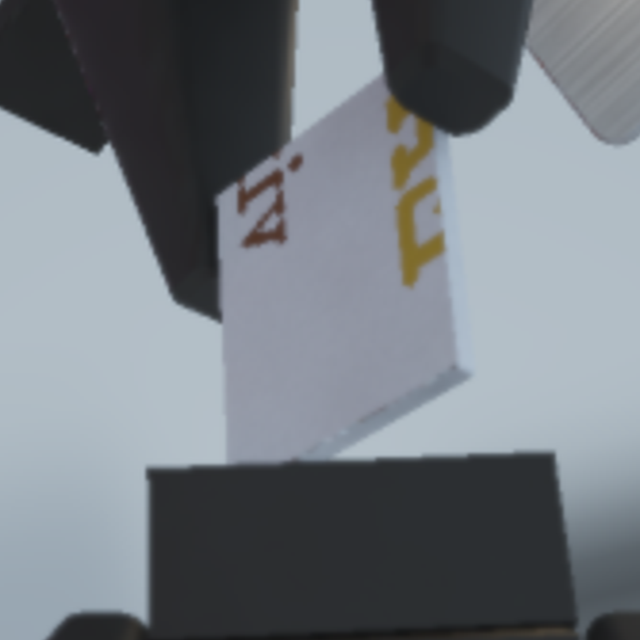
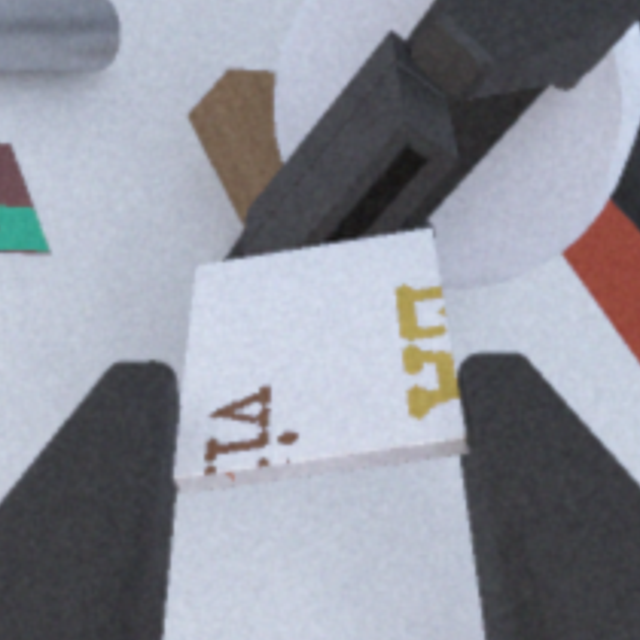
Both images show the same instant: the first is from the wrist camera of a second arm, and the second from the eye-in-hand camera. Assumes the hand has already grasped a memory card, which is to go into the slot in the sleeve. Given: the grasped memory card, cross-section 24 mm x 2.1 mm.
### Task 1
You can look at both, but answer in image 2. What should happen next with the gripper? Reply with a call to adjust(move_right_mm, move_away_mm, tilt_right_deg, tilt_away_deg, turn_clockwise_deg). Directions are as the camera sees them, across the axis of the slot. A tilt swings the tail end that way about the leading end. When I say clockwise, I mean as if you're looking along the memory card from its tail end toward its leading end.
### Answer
adjust(3.2, 2.8, 0, 0, -43)
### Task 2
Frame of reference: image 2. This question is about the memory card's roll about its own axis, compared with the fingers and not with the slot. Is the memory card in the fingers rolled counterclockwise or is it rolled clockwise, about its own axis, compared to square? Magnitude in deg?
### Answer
9° counterclockwise
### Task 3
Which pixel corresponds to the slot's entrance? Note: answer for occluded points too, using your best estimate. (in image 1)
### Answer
[350, 486]
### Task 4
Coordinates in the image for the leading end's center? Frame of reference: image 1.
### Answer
[345, 440]
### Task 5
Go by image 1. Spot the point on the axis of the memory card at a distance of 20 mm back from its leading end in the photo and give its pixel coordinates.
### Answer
[330, 238]
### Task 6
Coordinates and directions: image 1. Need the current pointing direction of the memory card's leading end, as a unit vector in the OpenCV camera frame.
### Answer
[0.06, 0.91, -0.40]
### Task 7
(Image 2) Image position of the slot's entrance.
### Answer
[344, 241]
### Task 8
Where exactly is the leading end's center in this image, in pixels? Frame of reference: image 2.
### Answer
[314, 255]
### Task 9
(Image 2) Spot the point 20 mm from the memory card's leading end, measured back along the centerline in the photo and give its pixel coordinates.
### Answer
[317, 376]
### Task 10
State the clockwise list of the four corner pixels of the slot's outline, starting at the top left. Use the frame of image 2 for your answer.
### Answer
[407, 148], [429, 163], [287, 324], [267, 312]
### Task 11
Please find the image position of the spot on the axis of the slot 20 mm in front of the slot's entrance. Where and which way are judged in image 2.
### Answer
[351, 353]
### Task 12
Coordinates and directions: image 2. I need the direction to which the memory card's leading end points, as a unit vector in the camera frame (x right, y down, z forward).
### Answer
[-0.01, -0.64, 0.77]
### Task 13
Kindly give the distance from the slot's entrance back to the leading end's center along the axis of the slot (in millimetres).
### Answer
7
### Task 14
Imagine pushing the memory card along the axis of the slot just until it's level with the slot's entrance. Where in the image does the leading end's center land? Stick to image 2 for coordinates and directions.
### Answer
[313, 220]
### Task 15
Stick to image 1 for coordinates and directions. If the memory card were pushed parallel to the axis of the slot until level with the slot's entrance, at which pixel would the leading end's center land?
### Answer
[351, 516]
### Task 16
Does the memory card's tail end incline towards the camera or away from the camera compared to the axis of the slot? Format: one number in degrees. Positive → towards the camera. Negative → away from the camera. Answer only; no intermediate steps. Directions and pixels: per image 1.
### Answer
0
